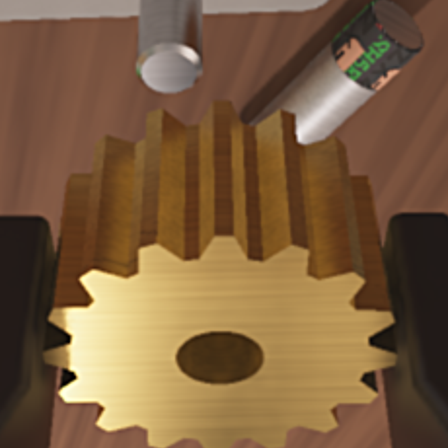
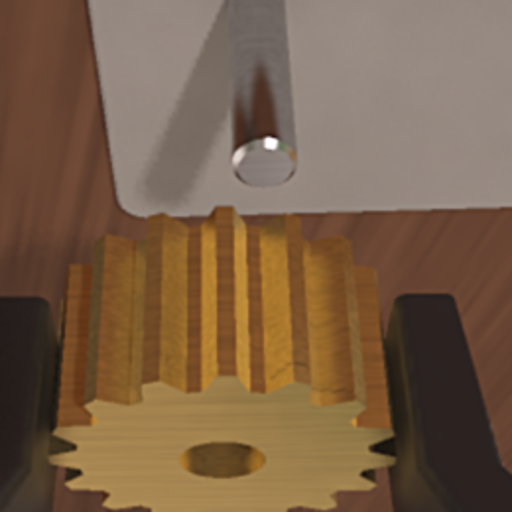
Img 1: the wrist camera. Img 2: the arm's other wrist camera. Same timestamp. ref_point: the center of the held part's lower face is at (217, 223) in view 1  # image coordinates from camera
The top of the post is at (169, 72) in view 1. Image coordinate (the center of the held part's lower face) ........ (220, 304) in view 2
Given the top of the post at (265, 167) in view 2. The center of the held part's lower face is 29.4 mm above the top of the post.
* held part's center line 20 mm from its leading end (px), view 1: (219, 333)
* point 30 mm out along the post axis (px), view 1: (165, 219)
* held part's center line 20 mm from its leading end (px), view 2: (221, 432)
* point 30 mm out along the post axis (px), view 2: (272, 315)
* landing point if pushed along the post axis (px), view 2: (218, 160)
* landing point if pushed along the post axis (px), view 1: (216, 80)
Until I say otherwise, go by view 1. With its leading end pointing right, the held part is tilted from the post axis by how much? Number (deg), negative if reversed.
0
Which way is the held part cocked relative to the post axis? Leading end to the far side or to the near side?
far side
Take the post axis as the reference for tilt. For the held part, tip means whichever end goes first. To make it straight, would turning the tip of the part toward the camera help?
Yes
